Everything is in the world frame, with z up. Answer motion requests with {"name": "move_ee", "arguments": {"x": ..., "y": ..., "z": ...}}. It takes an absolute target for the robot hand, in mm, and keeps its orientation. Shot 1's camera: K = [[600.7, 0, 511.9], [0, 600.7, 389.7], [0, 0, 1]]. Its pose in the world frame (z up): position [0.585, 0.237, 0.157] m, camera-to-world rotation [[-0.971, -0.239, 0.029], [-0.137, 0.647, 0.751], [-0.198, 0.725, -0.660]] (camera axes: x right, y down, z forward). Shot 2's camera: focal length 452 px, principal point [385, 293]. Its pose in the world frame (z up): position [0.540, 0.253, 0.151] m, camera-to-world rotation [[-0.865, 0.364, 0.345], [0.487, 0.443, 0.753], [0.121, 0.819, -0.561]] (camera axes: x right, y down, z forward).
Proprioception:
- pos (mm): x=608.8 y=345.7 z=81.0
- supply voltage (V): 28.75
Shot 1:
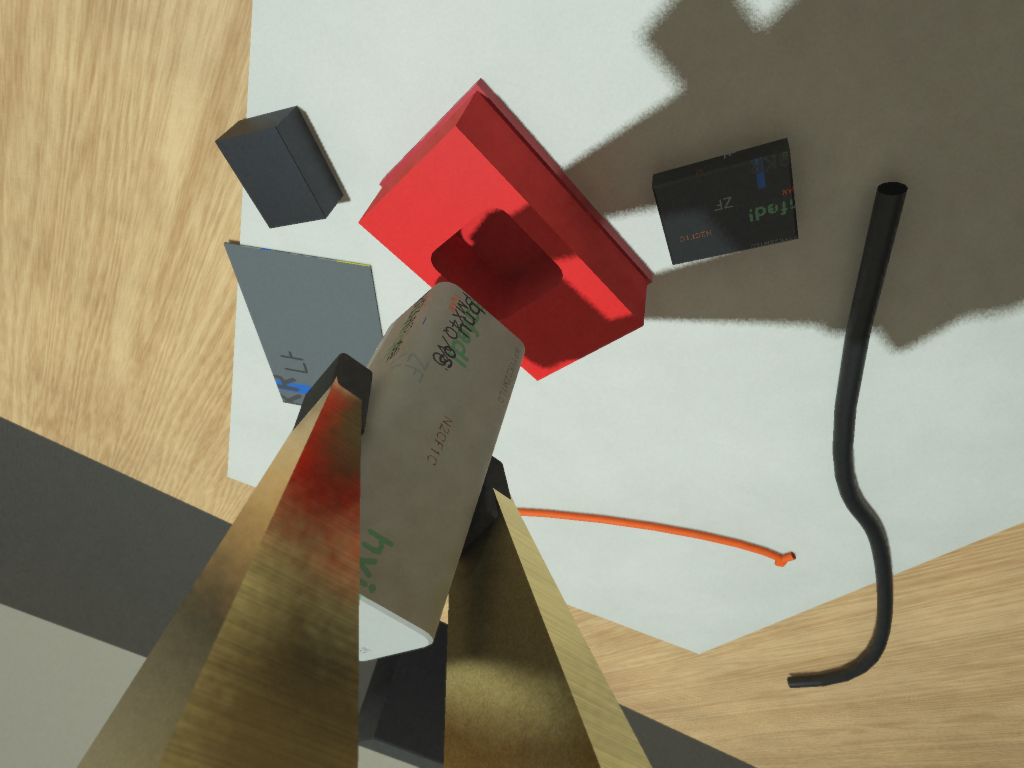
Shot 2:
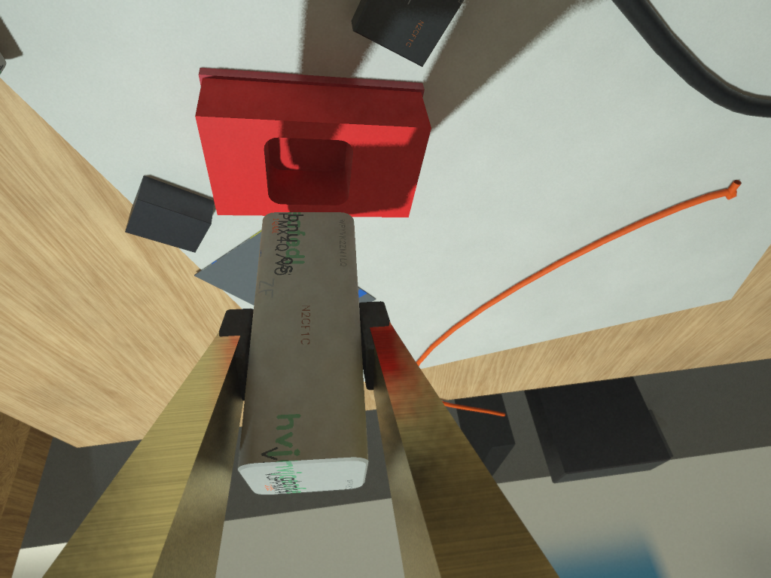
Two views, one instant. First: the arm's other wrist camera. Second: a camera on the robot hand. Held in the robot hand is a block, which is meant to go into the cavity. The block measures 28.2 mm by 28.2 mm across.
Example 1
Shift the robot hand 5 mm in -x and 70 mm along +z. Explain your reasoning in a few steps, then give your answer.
Now at x=608.8 y=345.7 z=81.0
Move by x=-5.0 y=0.0 z=70.0
x: 608.8 - 5.0 = 603.8
y: 345.7 + 0.0 = 345.7
z: 81.0 + 70.0 = 151.0
So: {"name": "move_ee", "arguments": {"x": 603.8, "y": 345.7, "z": 151.0}}
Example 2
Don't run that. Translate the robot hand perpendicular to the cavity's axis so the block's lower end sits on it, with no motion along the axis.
{"name": "move_ee", "arguments": {"x": 604.6, "y": 340.5, "z": 81.0}}
